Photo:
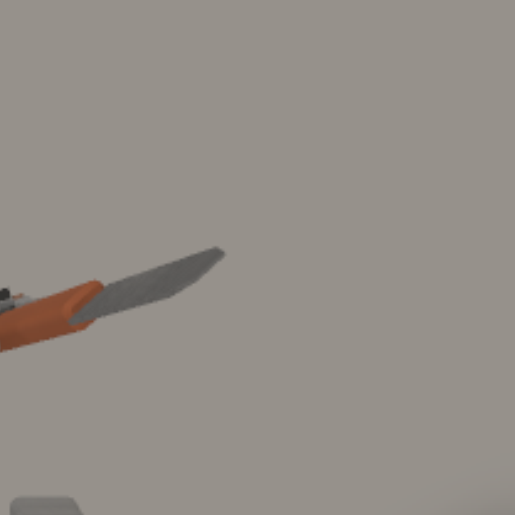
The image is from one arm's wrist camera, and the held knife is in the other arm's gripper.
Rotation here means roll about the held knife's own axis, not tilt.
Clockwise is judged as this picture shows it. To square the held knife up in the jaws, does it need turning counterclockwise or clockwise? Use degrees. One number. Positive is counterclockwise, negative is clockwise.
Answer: -19
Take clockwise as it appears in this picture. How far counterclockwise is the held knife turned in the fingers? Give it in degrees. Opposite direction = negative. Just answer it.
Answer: +19
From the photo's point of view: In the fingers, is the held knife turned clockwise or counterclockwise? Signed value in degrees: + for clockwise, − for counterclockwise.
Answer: -19
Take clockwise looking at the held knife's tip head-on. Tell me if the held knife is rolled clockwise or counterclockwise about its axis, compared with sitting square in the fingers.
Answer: Counterclockwise
